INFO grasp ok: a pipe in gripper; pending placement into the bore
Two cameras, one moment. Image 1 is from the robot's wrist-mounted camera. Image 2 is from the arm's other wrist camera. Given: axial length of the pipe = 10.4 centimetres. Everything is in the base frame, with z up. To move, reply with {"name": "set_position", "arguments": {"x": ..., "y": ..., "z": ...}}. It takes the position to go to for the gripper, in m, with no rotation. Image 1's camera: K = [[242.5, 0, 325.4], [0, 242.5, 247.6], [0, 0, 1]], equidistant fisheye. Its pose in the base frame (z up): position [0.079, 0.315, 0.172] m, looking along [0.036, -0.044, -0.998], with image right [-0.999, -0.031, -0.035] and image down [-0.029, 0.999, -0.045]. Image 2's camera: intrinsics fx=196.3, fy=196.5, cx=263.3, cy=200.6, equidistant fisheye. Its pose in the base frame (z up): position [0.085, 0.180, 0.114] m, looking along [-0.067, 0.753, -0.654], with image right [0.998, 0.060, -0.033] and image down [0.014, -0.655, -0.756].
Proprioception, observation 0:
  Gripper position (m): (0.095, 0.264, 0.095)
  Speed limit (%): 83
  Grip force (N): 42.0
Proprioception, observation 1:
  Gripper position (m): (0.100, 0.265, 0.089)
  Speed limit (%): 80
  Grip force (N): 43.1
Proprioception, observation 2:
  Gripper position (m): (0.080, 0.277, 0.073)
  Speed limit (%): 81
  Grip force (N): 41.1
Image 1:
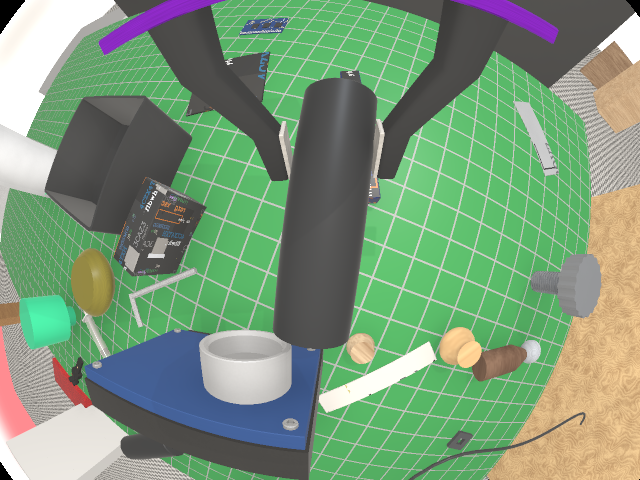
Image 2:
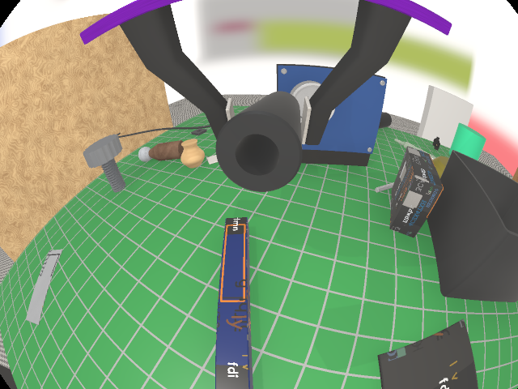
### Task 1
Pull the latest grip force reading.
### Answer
41.1 N
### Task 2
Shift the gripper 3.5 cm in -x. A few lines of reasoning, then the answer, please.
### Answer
Now at (0.080, 0.277, 0.073)
Move by (-0.035, 0.000, 0.000)
x: 0.080 - 0.035 = 0.045
y: 0.277 + 0.000 = 0.277
z: 0.073 + 0.000 = 0.073
Answer: {"name": "set_position", "arguments": {"x": 0.045, "y": 0.277, "z": 0.073}}
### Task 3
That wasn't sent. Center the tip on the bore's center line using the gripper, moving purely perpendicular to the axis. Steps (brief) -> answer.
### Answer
Now at (0.080, 0.277, 0.073)
Move by (0.029, 0.000, 0.003)
x: 0.080 + 0.029 = 0.109
y: 0.277 + 0.000 = 0.277
z: 0.073 + 0.003 = 0.076
Answer: {"name": "set_position", "arguments": {"x": 0.109, "y": 0.277, "z": 0.076}}
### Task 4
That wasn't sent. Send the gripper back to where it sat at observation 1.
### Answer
{"name": "set_position", "arguments": {"x": 0.100, "y": 0.265, "z": 0.089}}
